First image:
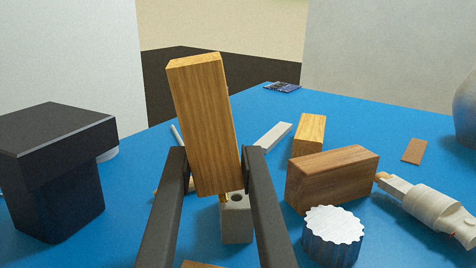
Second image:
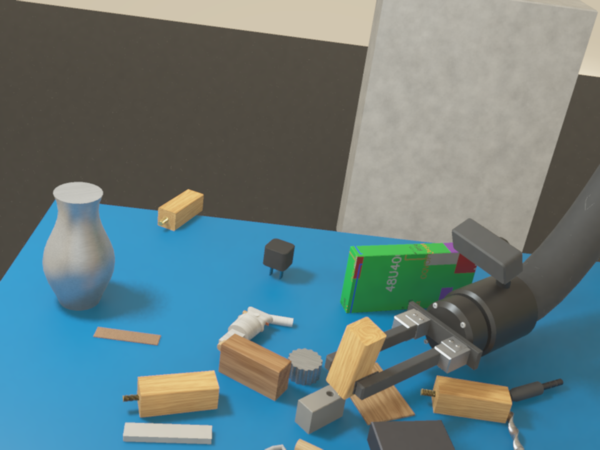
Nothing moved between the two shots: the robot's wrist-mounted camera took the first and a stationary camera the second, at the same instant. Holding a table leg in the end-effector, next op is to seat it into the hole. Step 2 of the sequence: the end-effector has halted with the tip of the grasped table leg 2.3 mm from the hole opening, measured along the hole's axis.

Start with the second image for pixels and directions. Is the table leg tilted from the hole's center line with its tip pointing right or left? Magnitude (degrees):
left, 7.1°
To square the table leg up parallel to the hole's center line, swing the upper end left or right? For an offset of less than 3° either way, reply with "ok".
left
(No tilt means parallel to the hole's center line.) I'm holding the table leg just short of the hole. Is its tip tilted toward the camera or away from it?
Away from the camera.
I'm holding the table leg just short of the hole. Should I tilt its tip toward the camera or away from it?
Toward the camera.
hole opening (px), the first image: (236, 197)
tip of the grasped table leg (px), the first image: (224, 200)
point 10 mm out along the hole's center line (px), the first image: (236, 182)
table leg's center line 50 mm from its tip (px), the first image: (206, 116)
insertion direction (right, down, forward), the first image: [-0.03, 0.91, 0.41]
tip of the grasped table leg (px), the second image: (341, 394)
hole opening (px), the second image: (330, 393)
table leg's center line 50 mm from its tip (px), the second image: (357, 354)
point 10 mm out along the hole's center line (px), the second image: (332, 384)
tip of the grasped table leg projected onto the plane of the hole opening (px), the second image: (340, 396)
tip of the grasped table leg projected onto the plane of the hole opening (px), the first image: (224, 203)
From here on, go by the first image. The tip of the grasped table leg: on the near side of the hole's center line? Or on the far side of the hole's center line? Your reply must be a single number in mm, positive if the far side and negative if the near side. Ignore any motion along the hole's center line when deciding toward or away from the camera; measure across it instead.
-5.9
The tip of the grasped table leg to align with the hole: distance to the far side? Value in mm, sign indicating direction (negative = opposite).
+5.9
